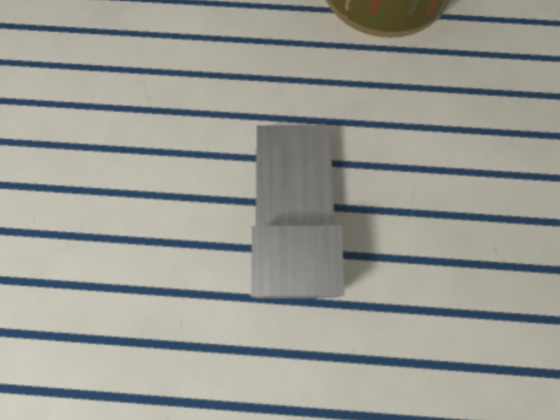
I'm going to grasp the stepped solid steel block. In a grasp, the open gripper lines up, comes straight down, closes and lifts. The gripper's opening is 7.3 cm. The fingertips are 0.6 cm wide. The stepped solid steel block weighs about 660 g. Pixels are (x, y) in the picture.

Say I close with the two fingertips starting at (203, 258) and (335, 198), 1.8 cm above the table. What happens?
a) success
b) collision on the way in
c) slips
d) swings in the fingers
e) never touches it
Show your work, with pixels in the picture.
Way in: clear.
The fingers overlap it by 1.9 cm from their tips.
They meet a corner or a slope.
That's too steep for friction to hold.
Answer: c
